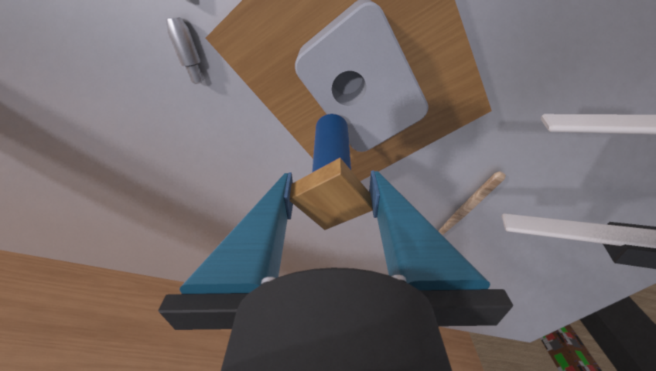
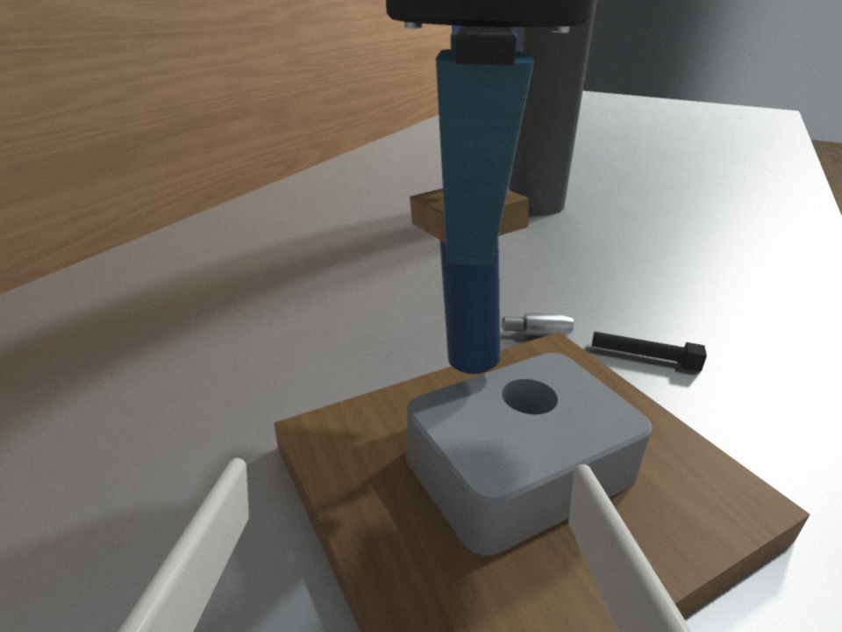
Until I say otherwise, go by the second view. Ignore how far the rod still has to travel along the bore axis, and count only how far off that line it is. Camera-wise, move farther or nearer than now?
Nearer
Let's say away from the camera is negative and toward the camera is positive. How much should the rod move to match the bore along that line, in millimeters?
+9.1 mm
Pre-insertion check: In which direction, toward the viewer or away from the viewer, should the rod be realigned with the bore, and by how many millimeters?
Toward the viewer, 9.1 mm
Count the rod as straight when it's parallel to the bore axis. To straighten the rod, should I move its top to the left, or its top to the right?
Top to the right
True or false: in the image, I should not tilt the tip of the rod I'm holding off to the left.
False
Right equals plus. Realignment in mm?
23.7 mm
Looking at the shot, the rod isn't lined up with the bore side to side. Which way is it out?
Left
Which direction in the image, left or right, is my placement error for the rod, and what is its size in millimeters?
Left, 23.7 mm
